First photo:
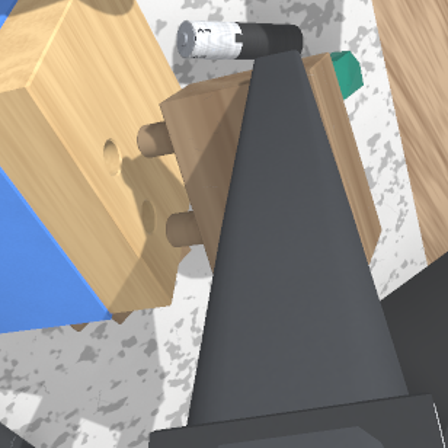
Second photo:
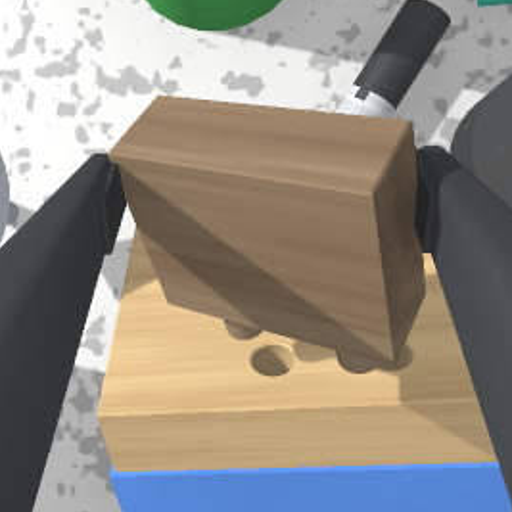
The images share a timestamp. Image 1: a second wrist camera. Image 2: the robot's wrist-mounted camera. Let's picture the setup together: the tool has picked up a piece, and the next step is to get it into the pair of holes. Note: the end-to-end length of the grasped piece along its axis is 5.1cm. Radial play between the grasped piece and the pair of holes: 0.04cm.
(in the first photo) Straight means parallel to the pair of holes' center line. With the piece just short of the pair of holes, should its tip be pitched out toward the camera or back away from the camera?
Out toward the camera
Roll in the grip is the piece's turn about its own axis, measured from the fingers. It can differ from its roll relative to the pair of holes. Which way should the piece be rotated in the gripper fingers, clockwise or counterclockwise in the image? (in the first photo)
Counterclockwise
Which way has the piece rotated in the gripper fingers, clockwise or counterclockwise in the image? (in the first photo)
Clockwise
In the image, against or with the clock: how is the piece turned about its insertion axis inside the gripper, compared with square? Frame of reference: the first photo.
with the clock
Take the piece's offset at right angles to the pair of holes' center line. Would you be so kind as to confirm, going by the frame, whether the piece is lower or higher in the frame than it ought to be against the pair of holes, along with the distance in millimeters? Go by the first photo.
Lower, 0.9 mm
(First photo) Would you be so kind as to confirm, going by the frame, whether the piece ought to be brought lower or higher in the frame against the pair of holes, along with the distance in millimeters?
Higher, 0.9 mm
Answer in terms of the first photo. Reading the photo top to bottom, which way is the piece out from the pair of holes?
Toward the bottom
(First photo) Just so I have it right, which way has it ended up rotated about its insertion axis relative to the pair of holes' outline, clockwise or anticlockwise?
Clockwise
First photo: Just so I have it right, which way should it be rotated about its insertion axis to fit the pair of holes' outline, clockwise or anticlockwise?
Anticlockwise
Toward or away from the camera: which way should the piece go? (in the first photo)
Away from the camera
